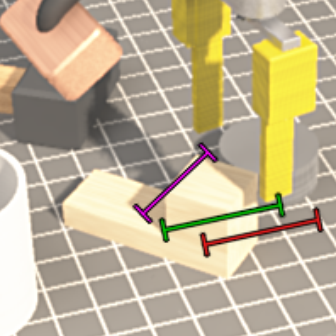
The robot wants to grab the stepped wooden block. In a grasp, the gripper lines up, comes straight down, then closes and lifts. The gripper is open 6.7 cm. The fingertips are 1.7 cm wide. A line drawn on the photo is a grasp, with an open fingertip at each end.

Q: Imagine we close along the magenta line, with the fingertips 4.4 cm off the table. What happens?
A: It's held firmly, and lifts cleanly.
